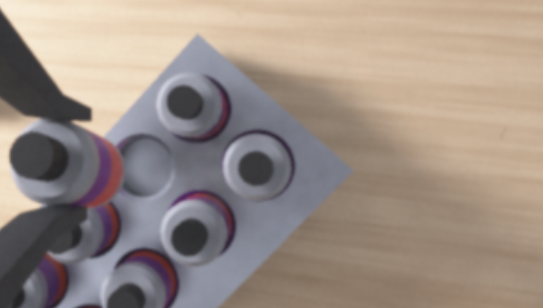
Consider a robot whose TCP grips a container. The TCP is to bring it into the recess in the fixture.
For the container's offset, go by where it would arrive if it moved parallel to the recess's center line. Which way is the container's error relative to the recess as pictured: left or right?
Left

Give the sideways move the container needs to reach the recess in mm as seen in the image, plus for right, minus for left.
+5.4 mm

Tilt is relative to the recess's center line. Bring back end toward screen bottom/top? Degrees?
Toward screen bottom, 7°

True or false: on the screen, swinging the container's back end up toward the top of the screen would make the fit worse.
True
